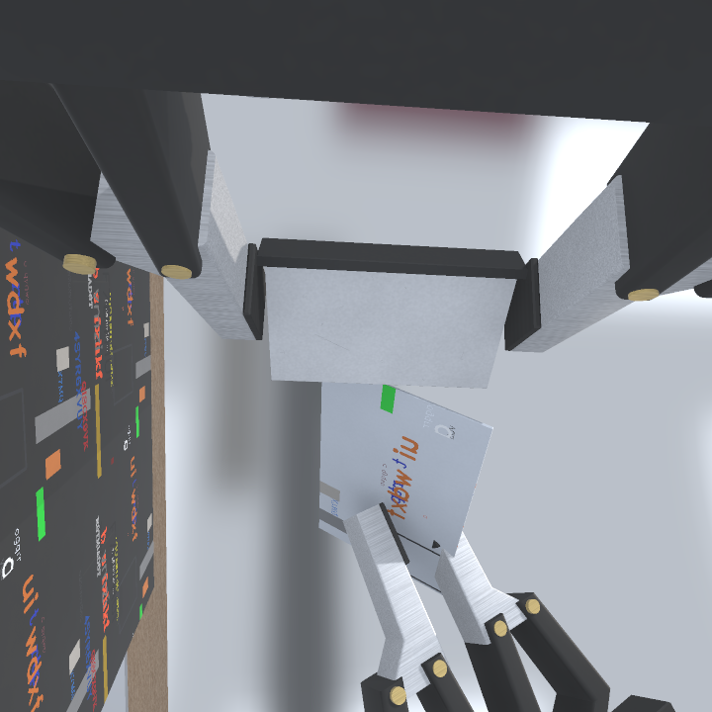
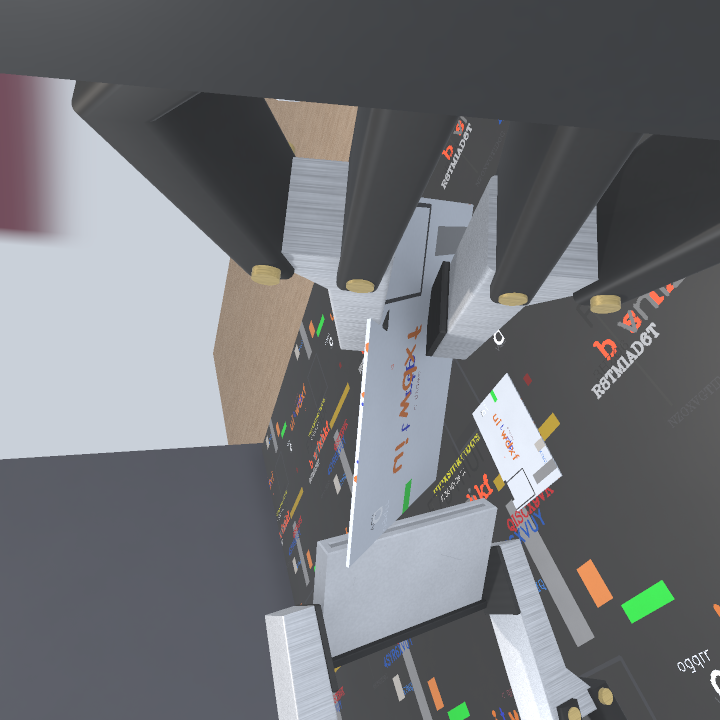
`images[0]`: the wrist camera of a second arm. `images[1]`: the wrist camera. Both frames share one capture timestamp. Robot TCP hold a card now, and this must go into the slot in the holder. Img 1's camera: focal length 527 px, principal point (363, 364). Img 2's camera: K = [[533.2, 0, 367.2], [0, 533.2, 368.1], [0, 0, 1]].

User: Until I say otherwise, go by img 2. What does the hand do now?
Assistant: Turn the card 30.4 degrees clockwise, as seen from its tail end. Move the card 5 mm right and 5 mm to the far side. Then guide it straight in.
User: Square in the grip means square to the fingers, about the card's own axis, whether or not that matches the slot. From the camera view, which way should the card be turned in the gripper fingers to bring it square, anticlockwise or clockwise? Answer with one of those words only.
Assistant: anticlockwise
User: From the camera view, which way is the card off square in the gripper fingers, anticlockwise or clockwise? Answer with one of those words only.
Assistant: clockwise
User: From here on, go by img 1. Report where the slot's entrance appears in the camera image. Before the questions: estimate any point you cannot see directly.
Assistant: (379, 377)
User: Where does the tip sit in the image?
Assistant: (402, 390)
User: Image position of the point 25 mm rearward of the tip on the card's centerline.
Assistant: (394, 450)
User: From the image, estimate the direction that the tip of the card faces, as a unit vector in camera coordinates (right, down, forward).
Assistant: [0.06, -0.79, -0.62]
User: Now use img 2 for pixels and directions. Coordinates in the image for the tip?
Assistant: (397, 517)
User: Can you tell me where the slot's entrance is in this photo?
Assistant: (414, 522)
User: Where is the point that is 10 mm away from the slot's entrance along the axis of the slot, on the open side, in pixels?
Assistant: (418, 492)
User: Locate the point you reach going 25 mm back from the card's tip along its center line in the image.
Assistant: (406, 436)
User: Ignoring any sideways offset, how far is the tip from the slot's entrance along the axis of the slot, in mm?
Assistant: 4 mm
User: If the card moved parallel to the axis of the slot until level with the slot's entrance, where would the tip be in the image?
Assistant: (396, 529)
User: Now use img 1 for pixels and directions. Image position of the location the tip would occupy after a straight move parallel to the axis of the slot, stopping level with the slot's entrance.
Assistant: (404, 380)
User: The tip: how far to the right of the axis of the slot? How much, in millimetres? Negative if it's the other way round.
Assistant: 7
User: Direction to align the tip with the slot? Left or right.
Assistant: left
